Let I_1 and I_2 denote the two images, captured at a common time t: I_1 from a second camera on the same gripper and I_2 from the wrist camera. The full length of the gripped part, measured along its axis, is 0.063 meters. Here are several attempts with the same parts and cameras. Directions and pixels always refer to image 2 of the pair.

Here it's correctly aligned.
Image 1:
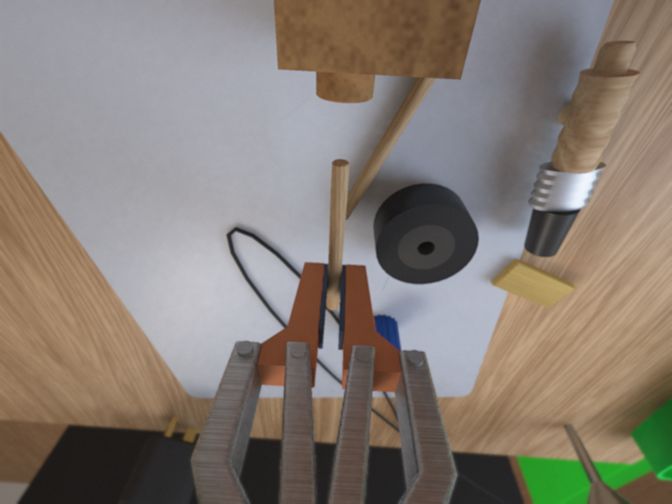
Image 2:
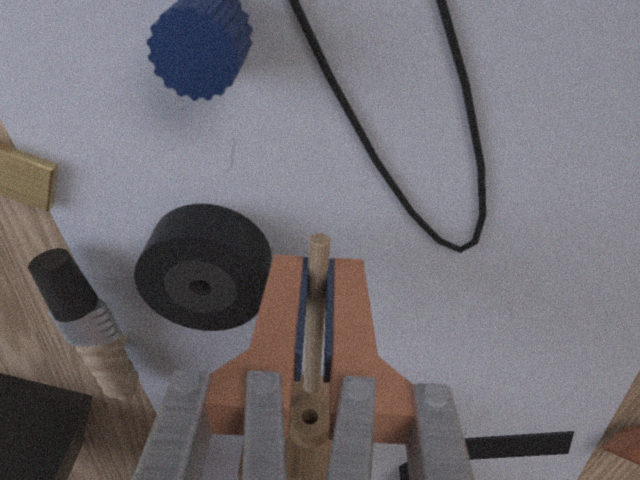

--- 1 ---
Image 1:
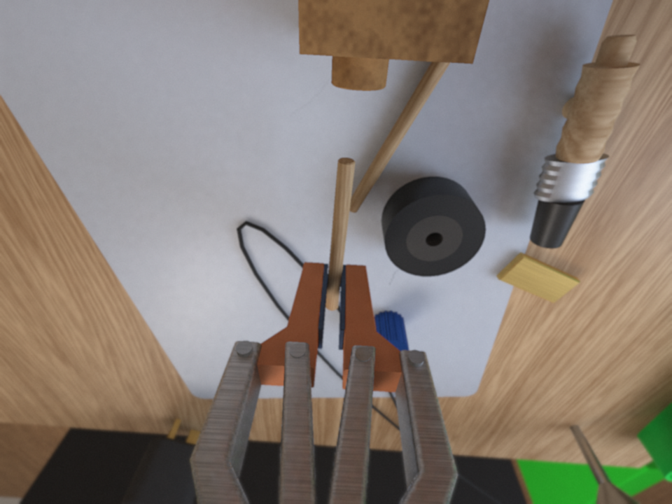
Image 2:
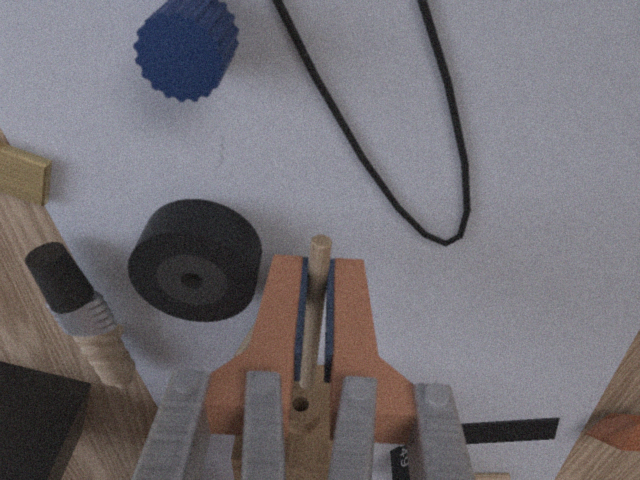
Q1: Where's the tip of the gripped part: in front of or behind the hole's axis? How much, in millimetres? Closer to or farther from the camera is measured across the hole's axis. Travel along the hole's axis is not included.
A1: in front, 3.8 mm

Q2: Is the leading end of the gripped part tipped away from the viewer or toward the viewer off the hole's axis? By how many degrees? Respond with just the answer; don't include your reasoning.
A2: 0°

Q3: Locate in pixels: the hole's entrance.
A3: (300,404)

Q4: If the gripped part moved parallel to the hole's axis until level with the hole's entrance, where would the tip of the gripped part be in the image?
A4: (305,413)

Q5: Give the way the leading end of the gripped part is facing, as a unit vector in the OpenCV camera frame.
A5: [-0.08, 0.76, 0.65]

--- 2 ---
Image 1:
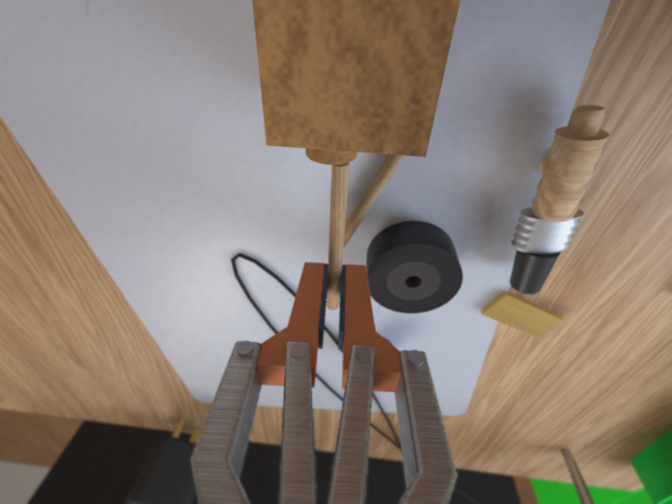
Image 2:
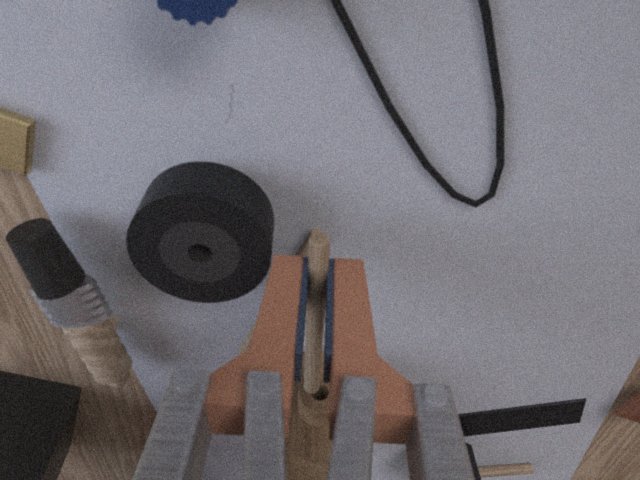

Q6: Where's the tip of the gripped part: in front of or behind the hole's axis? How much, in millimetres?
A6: behind, 0.4 mm

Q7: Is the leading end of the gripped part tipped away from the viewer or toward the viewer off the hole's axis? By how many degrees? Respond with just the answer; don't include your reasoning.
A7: 0°

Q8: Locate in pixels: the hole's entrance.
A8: (319,392)

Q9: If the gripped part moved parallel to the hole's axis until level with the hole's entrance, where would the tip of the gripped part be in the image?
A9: (311,390)

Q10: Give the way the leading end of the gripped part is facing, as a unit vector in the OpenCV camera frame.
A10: [-0.04, 0.78, 0.62]

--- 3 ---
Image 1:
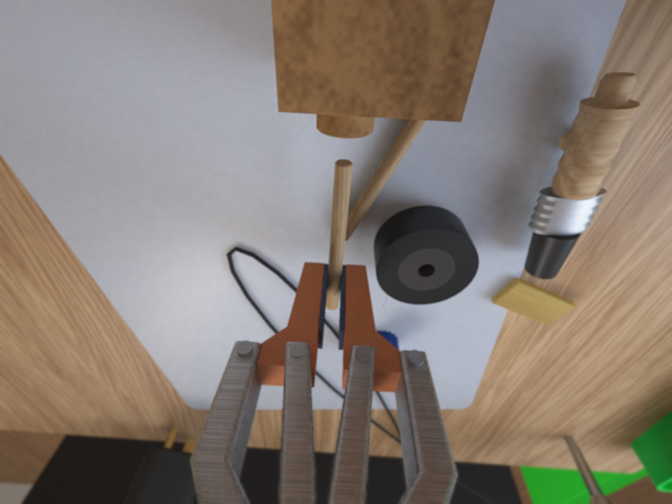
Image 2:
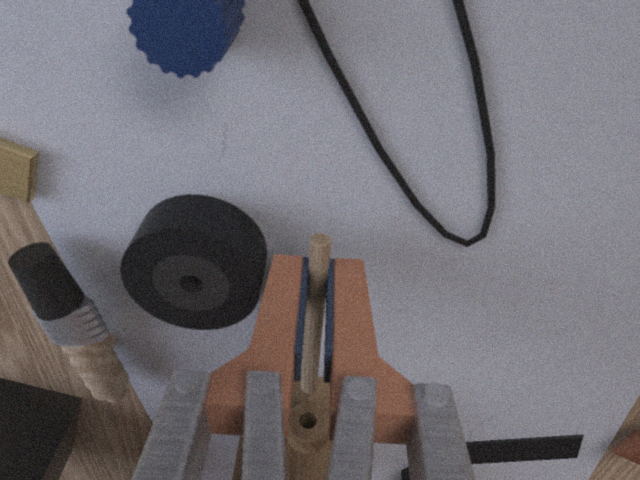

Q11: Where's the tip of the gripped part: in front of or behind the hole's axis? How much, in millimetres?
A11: behind, 5.4 mm

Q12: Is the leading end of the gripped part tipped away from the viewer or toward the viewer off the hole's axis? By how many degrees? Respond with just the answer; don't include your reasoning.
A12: 0°

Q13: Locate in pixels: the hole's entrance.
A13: (308,420)

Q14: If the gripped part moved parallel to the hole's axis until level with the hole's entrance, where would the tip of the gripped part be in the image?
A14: (307,405)

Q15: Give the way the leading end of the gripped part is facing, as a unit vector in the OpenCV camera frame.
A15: [-0.06, 0.78, 0.62]
